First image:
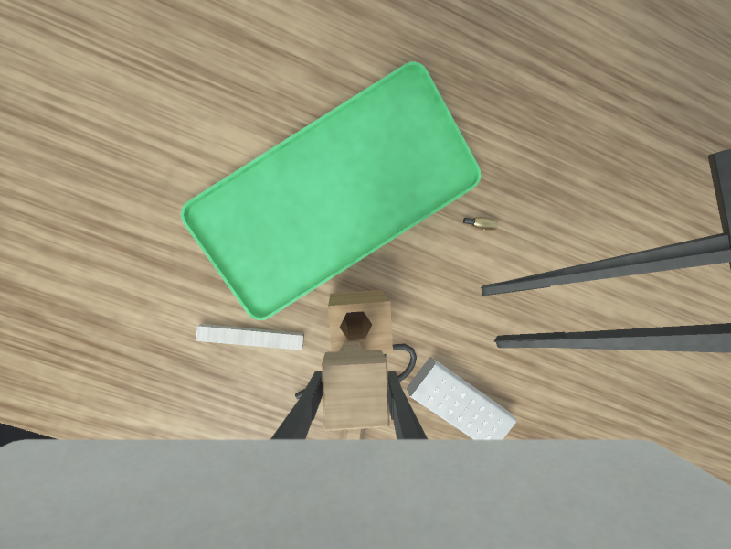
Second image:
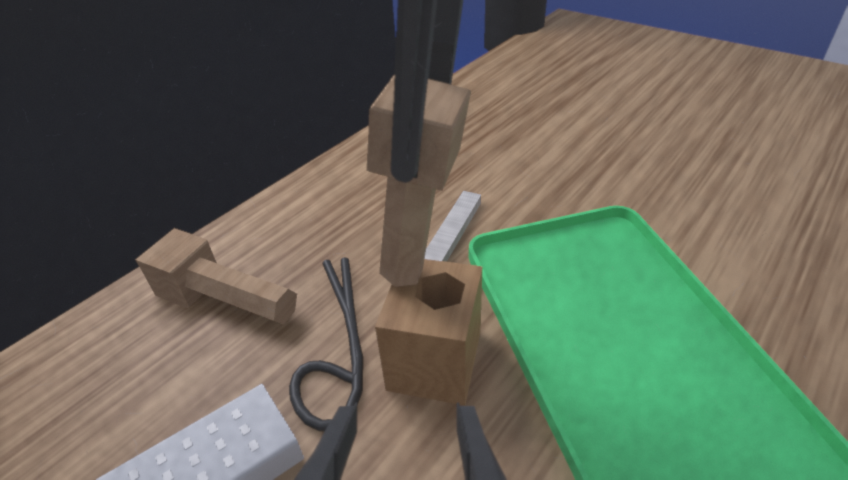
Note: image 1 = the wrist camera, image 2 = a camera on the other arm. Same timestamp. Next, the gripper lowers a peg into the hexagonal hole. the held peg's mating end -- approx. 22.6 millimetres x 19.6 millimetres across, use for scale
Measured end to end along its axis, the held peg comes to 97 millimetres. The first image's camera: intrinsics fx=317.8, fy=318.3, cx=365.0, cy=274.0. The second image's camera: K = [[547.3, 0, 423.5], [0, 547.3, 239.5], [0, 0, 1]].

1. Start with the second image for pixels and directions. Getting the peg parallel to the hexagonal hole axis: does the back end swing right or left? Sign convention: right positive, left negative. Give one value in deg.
-9

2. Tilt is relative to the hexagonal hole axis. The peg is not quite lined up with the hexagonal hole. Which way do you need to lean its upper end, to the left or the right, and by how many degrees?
To the left, 9°

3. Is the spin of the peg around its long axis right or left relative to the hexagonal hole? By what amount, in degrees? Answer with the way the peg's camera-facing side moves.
2° left

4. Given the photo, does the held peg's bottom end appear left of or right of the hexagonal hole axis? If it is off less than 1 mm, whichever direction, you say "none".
Left

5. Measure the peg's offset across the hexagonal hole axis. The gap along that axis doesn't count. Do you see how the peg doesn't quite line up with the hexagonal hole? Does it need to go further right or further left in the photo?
It needs to go further right.

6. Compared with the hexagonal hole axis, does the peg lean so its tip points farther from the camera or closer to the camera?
Farther

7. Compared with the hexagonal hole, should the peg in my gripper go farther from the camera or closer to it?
It should go closer to the camera.
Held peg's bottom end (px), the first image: (351, 354)
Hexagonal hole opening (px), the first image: (355, 325)
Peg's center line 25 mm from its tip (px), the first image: (352, 361)
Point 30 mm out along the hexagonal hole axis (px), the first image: (358, 338)
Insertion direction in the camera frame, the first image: [-0.08, -0.12, 0.99]
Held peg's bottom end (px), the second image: (401, 270)
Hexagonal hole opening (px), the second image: (440, 290)
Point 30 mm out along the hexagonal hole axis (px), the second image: (438, 245)
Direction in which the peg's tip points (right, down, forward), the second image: [-0.11, 0.72, 0.68]
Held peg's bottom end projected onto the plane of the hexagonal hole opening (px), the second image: (402, 277)
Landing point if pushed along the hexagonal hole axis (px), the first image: (351, 352)

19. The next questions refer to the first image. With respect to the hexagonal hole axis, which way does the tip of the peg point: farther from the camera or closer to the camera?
Farther
